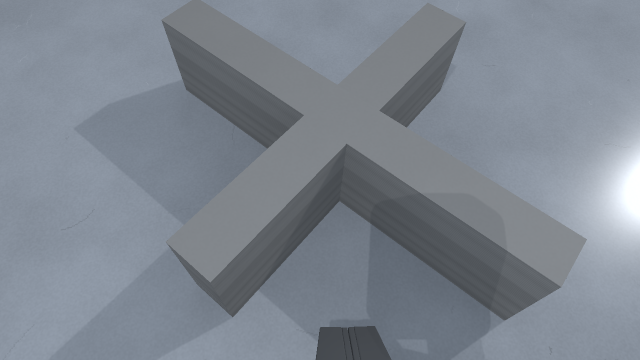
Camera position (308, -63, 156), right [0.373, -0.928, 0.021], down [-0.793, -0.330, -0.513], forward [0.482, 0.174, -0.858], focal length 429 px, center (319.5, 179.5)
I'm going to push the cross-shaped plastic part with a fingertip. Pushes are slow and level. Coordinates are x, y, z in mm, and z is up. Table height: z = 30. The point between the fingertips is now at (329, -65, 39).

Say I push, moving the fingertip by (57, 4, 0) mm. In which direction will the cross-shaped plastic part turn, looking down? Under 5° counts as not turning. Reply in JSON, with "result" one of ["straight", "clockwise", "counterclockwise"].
{"result": "counterclockwise"}

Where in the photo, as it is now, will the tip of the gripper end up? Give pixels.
(395, 171)

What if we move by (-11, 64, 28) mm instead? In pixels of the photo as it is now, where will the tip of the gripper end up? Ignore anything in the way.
(60, 257)

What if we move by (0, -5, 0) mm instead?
(366, 358)
